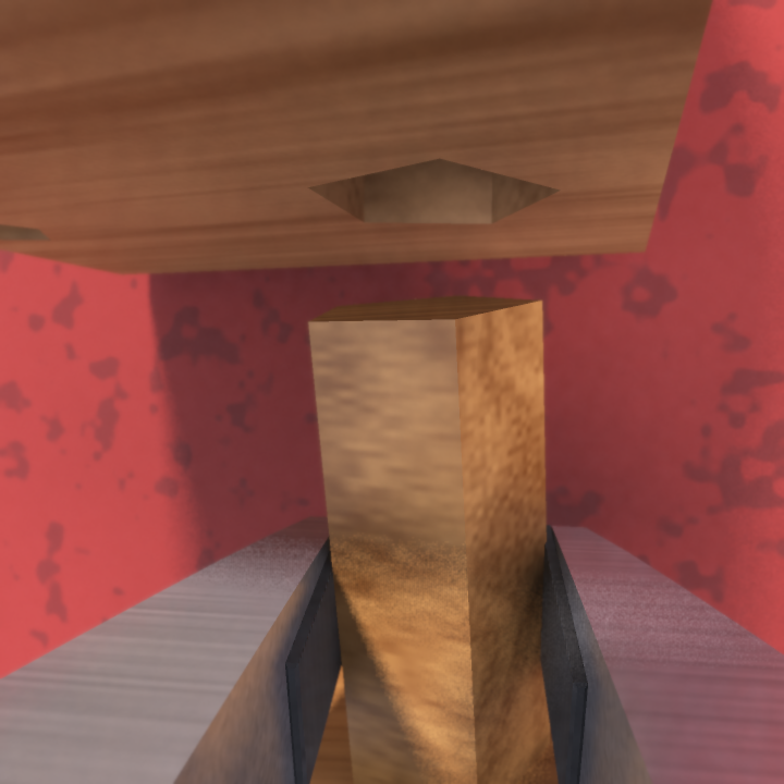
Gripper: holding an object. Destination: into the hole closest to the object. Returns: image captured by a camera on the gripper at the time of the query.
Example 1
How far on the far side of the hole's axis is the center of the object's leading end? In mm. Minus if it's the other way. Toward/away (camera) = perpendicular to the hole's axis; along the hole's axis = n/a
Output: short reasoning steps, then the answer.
Leading end at [419, 307], hole at [432, 199]
Gap along the axis ≈ 11.6 mm
Pushed straight in, it lands at [421, 199]
Its miss has a component of 0.7 px nearer to the camera
Scale that way ≈ 2.49 px/mm
Offset = 0.7 / 2.49 = 0.3 mm
So: -0.3
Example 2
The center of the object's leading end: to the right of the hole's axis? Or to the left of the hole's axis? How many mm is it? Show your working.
Leading end at [419, 307], hole at [432, 199]
Gap along the axis ≈ 11.6 mm
Pushed straight in, it lands at [421, 199]
Its miss has a component of 10.7 px to the left
Scale that way ≈ 9.32 px/mm
Offset = 10.7 / 9.32 = 1.1 mm
So: Left, 1.1 mm
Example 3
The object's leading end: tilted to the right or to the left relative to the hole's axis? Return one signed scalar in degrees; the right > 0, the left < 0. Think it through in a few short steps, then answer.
Leading end at [419, 307]
50 mm back along its center line: [443, 708]
If it were straight, that would be at [412, 763]
The difference has a component of 31.1 px to the right
At about 8.53 px/mm, that's 31.1 / 8.53 = 3.6 mm
Its tail end leans asin(3.6 / 50) = 4° that way, so its leading end points to the left
So: -4
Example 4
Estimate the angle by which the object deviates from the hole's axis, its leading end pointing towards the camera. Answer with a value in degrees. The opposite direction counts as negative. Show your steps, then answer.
Leading end at [419, 307]
50 mm back along its center line: [443, 708]
If it were straight, that would be at [412, 763]
The difference has a component of 47.0 px further from the camera
At about 4.71 px/mm, that's 47.0 / 4.71 = 10.0 mm
Its tail end leans asin(10.0 / 50) = 12° that way, so its leading end points nearer to the camera
So: 12
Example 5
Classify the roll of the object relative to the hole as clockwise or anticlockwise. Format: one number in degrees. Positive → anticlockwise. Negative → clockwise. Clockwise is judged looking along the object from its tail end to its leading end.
-12
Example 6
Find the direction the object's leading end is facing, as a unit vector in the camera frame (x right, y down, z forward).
[-0.07, -0.97, -0.22]
